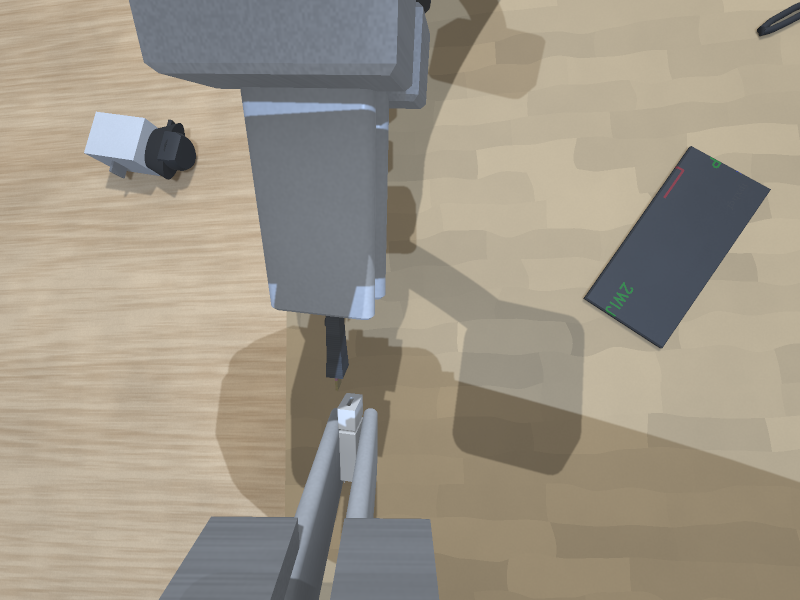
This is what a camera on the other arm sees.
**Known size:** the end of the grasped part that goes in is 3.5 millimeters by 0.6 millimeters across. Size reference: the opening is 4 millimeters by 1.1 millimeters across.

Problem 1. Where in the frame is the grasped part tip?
(338, 386)
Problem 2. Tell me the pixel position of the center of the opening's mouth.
(350, 401)
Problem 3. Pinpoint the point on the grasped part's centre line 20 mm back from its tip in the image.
(335, 320)
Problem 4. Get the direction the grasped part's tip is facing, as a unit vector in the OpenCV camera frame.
[-0.04, 0.91, 0.42]
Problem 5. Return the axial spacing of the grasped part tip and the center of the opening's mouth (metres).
0.0042 m
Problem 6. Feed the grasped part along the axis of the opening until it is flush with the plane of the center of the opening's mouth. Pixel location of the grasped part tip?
(339, 400)
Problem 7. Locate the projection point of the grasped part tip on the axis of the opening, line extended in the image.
(350, 387)
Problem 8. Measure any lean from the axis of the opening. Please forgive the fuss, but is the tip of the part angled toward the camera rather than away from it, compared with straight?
No
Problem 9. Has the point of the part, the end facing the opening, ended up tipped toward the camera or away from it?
Away from it
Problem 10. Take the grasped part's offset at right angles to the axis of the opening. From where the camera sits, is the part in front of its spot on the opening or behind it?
behind
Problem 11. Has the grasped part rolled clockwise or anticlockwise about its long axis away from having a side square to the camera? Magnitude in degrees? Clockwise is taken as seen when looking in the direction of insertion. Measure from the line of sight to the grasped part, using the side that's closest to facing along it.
Unclear from this view: somewhere between 26° clockwise and 6° anticlockwise. I'd look again from closer, or from another side.
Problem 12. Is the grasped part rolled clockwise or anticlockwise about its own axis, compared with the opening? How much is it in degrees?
Unclear from this view: probably between 14° clockwise and 17° anticlockwise. I'd look again from closer, or from another side.
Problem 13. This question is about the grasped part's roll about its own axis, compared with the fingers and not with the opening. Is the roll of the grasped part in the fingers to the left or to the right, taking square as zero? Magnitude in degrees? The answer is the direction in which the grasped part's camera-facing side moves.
Can't tell exactly from this view: probably between 11° left and 21° right. I'd look again from closer, or from another side.
